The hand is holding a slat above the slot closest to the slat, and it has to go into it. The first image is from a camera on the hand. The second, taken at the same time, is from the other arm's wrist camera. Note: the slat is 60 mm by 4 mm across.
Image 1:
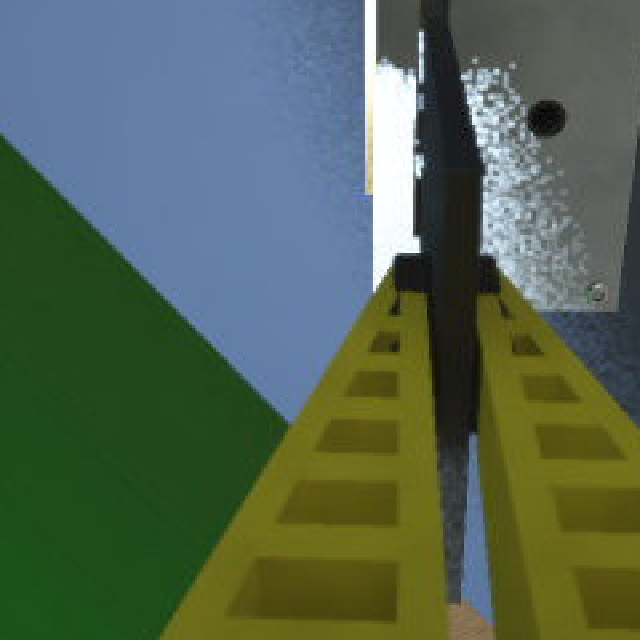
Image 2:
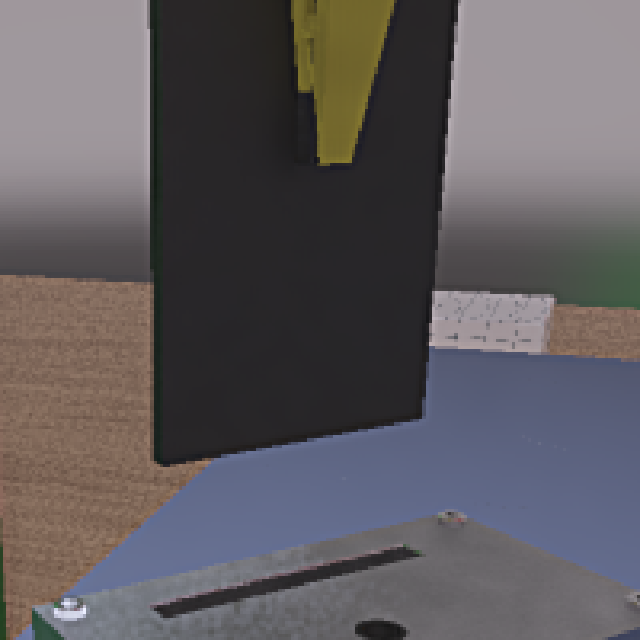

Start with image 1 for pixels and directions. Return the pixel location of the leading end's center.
(431,163)

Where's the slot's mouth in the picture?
(430,117)

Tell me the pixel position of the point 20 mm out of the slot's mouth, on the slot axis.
(433,145)

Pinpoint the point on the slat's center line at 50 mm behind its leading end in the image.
(442,283)

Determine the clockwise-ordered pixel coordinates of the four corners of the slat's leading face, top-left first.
(426,17), (447,17), (437,293), (418,292)

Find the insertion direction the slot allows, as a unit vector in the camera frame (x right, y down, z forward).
[0.03, -0.35, 0.94]

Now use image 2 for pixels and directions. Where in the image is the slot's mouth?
(292,578)

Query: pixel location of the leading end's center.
(294,439)

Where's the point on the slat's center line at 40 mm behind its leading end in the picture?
(303,223)

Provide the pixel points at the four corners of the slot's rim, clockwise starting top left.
(149,605), (403,544), (423,554), (165,617)

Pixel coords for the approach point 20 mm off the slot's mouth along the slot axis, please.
(297,484)

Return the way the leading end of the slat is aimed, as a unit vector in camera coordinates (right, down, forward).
[0.02, 0.93, 0.38]

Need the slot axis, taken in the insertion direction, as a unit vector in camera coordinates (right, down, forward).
[0.02, 0.93, 0.38]

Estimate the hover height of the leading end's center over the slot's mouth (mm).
28.9 mm

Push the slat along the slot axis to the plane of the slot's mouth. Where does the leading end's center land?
(288,578)

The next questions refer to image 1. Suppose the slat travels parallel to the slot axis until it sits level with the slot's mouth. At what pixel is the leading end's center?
(427,119)

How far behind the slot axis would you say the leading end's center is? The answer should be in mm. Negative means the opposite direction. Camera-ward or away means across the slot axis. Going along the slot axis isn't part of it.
0.6
